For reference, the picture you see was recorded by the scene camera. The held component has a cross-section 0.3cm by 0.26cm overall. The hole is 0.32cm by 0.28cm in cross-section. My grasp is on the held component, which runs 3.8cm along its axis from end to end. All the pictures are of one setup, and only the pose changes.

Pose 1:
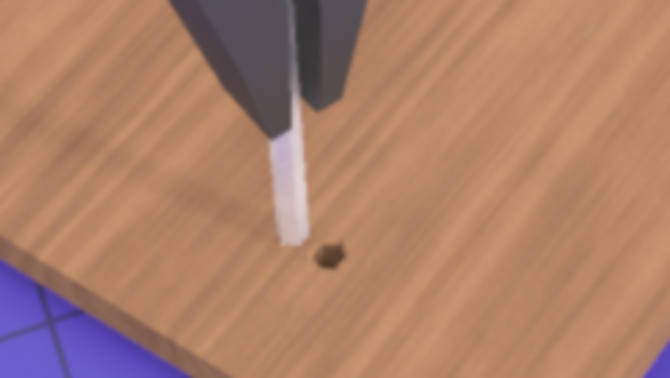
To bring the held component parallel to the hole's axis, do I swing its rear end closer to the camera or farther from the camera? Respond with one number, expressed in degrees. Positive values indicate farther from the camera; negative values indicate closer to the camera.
3
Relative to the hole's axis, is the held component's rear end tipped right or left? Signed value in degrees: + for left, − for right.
-3
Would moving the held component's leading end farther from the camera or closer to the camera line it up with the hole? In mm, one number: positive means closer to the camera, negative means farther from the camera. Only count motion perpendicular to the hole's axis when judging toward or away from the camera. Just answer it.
2.1
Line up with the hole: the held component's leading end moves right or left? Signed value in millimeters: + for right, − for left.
3.0
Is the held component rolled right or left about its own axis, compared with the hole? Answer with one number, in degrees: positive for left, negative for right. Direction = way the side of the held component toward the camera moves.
0
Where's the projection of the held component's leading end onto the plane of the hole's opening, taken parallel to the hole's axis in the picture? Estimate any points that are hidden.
(294, 241)

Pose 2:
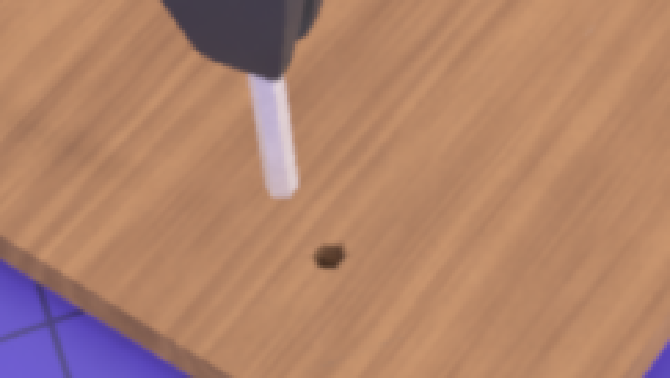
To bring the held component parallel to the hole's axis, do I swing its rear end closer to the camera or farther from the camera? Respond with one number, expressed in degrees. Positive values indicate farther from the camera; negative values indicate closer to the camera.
2
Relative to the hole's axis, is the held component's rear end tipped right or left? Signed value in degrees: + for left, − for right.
-1
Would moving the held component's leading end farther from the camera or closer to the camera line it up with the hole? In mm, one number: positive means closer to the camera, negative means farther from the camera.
1.2
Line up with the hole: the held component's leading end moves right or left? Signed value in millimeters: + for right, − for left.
3.2
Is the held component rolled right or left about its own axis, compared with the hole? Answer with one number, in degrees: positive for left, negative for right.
-6
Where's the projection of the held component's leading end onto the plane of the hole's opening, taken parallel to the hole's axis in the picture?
(293, 249)

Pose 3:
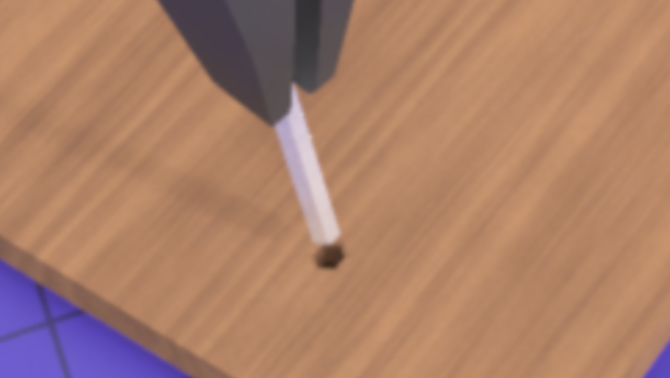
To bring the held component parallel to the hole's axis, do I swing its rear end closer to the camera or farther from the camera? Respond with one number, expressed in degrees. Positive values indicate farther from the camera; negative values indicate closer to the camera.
-4
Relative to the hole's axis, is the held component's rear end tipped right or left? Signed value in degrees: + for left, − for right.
5
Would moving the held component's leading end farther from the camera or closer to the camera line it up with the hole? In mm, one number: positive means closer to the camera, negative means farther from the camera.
0.0
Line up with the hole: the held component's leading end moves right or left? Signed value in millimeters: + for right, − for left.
0.0
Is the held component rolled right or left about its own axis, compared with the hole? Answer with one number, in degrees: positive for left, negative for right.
10
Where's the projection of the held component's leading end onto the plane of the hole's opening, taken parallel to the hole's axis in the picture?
(328, 253)

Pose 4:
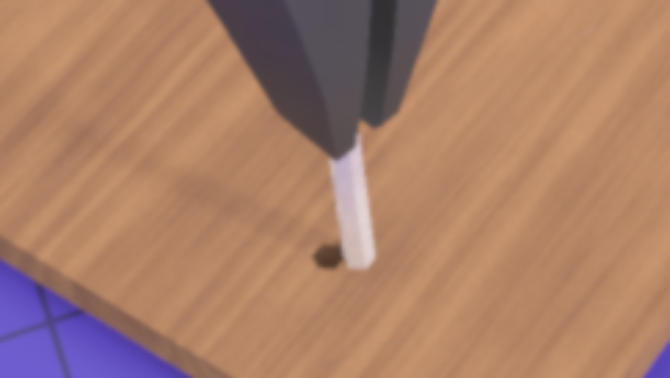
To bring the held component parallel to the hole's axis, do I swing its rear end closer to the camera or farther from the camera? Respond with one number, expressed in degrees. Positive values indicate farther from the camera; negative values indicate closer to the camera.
0
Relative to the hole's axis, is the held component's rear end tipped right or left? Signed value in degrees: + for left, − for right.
0
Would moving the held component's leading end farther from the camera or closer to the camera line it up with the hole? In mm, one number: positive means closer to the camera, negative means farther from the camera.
-1.5
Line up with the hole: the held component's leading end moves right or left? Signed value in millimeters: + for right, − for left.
-2.9
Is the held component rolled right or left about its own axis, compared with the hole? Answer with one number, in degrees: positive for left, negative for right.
2
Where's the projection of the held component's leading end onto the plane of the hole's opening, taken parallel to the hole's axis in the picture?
(360, 262)

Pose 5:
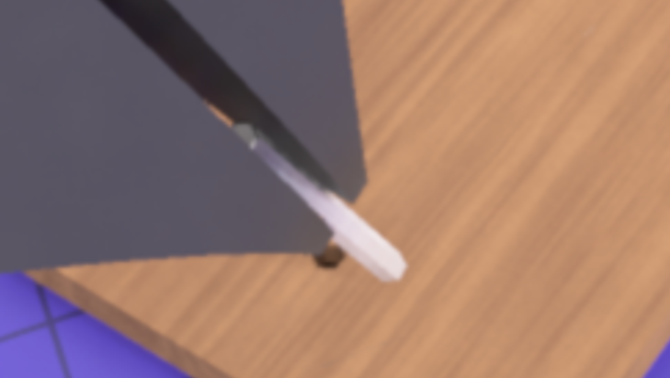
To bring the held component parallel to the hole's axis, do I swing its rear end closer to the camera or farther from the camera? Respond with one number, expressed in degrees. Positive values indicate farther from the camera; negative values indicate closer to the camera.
16
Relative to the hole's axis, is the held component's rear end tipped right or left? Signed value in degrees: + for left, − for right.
16
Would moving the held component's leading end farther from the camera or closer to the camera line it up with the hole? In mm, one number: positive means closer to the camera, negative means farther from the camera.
-4.5
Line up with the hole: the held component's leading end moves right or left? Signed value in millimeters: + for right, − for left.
-5.7
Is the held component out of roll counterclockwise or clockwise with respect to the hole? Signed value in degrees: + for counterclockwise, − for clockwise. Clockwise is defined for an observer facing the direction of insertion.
1
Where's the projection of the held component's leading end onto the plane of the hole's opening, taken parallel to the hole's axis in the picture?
(393, 285)
